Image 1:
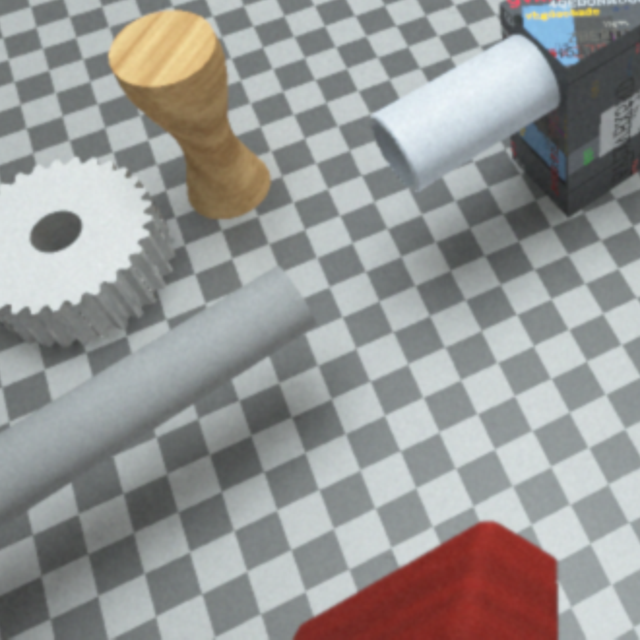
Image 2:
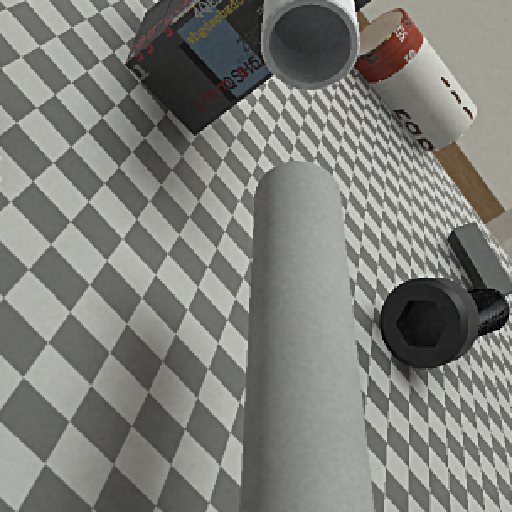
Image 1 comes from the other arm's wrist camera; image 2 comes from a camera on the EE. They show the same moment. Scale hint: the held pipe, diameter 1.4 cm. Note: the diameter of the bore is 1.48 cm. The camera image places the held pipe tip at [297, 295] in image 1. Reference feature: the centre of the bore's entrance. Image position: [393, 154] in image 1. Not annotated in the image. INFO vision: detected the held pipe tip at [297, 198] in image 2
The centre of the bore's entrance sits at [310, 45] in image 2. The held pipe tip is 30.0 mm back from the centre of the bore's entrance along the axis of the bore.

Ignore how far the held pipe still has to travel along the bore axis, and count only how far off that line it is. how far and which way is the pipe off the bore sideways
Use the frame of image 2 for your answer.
3 mm left

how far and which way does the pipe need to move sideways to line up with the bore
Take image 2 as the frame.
3 mm right

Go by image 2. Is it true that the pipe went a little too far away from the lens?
Yes

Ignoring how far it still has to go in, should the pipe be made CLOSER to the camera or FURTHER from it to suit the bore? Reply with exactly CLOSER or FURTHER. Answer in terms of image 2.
CLOSER

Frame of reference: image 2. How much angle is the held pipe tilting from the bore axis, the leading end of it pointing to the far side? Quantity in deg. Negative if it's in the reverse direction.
0

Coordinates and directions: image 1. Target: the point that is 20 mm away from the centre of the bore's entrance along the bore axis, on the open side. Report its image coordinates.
[305, 206]

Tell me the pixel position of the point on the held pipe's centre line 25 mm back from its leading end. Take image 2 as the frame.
[300, 291]

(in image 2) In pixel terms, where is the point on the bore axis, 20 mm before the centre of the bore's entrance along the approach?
[312, 91]

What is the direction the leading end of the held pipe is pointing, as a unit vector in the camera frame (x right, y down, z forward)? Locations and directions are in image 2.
[-0.02, -0.60, 0.80]

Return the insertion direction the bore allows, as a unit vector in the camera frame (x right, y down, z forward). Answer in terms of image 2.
[-0.01, -0.60, 0.80]

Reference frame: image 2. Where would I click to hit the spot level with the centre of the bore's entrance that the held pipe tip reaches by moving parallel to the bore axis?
[297, 117]

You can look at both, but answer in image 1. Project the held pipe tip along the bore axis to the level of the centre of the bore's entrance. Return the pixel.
[426, 215]

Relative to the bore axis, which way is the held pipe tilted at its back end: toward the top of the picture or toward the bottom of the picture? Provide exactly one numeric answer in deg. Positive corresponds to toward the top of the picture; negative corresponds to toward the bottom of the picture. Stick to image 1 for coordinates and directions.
0

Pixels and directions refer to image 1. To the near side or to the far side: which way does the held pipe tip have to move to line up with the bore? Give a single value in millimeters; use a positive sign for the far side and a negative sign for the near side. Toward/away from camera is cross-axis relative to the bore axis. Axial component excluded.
-4

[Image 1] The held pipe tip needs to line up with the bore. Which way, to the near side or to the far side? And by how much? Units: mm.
Near side, 4 mm
